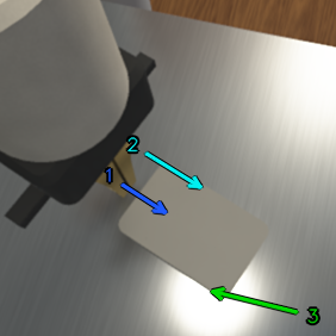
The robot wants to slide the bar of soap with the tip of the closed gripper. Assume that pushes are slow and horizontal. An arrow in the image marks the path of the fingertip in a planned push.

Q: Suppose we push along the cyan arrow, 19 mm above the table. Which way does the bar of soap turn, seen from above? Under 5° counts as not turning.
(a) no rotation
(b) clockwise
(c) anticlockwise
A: b
